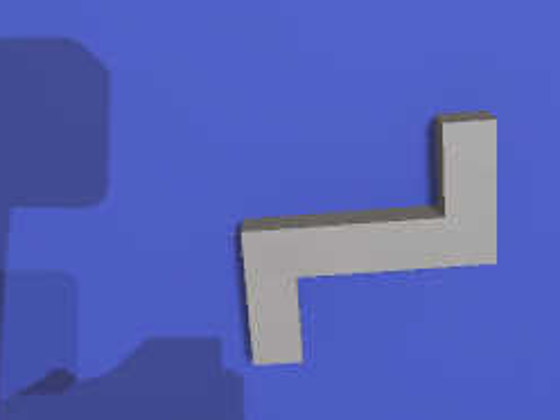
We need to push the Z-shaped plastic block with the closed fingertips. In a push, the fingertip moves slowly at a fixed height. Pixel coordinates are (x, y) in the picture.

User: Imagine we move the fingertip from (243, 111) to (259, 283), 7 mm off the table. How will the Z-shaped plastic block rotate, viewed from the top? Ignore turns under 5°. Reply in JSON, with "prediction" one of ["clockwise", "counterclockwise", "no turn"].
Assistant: {"prediction": "counterclockwise"}
